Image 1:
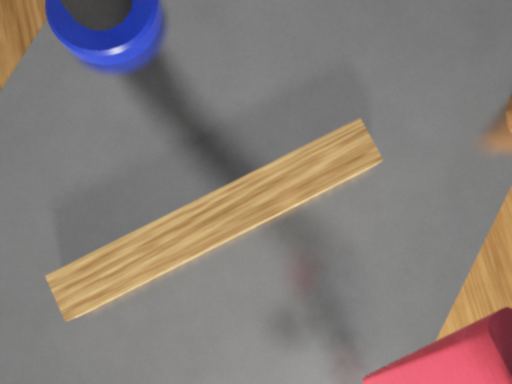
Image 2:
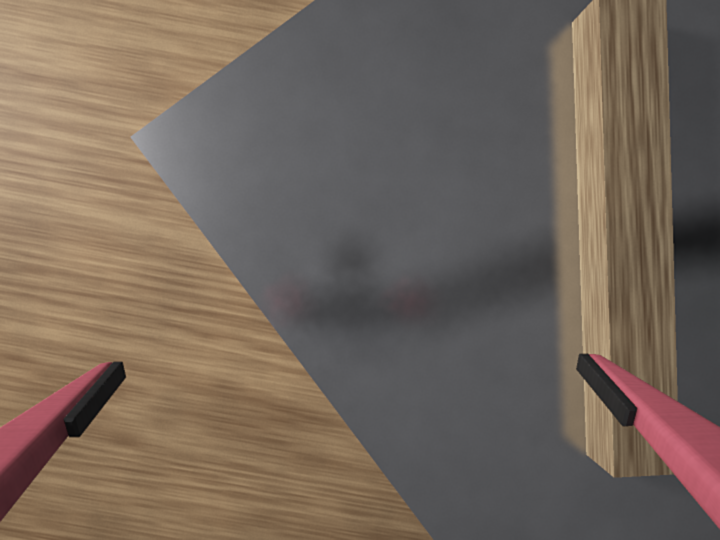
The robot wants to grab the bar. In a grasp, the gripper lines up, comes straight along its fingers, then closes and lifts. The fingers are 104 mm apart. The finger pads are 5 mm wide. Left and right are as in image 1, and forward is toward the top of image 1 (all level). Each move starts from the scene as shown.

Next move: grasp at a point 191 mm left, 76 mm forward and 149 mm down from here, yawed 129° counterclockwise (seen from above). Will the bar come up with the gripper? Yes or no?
No

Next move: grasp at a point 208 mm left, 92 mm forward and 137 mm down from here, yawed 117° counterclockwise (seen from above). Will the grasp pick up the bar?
No.

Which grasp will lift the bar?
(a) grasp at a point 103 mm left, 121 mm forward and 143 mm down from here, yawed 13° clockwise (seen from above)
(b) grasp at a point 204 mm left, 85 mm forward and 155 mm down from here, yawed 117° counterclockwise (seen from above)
(a)
